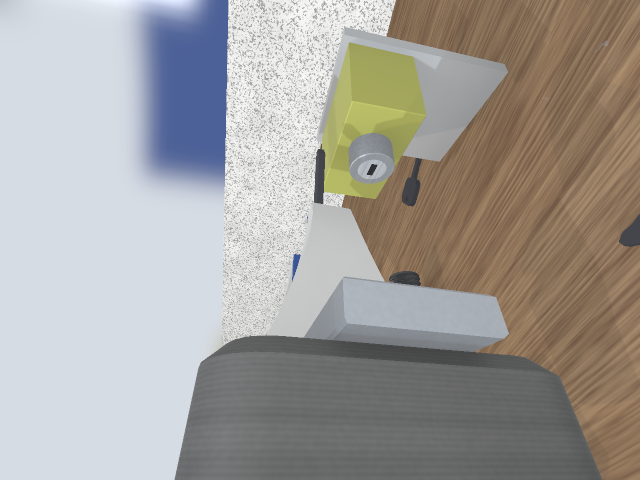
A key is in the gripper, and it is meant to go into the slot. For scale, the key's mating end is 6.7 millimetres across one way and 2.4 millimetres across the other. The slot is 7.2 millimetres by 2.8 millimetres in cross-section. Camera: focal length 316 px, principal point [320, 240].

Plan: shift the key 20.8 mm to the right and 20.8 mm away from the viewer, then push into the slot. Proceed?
No. Tilt the key's tail end 3 degrees to the right and 14 degrees toward the viewer, pivoting on its tip. Turn it 3 degrees anticlockwise, as seen from its tail end. Then make that move, and push it straight in.

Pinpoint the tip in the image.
[320, 150]

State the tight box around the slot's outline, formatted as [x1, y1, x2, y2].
[366, 163, 377, 175]

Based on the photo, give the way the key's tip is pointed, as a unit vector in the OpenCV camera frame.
[0.04, -0.96, 0.27]

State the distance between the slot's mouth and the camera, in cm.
14.6 cm

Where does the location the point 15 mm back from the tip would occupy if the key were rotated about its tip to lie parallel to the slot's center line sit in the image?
[319, 181]

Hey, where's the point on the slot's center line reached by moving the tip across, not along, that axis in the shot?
[373, 182]

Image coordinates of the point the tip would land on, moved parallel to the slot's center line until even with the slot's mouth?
[320, 137]
